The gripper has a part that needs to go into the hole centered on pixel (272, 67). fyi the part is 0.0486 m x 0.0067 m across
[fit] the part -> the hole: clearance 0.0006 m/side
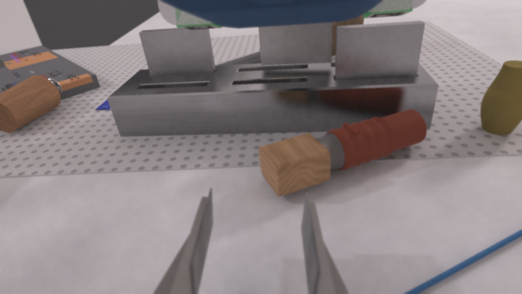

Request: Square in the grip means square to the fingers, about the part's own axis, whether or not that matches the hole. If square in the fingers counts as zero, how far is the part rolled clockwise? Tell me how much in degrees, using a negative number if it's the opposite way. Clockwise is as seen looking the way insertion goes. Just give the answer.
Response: 5
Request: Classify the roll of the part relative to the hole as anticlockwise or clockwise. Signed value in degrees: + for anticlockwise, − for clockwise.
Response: -5
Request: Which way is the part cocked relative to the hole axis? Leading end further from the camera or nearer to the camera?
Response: Nearer
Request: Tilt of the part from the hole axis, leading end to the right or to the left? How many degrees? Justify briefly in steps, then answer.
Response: Leading end at (296, 62)
20 mm back along its center line: (295, 33)
If it were straight, that would be at (295, 33)
The difference has a component of 0.1 px to the right
At about 1.5 px/mm, that's 0.1 / 1.5 = 0.1 mm
Its top leans asin(0.1 / 20) = 0° that way
Answer: 0°
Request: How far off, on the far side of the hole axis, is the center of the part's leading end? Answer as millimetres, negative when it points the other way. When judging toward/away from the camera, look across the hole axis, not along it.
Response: -3.4
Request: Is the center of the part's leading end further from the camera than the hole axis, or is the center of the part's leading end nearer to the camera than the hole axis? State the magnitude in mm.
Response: Nearer, 3.4 mm
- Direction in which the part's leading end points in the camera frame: [0.08, 0.90, 0.44]
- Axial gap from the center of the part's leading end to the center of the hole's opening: 3.6 mm
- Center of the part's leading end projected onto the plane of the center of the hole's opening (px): (296, 67)
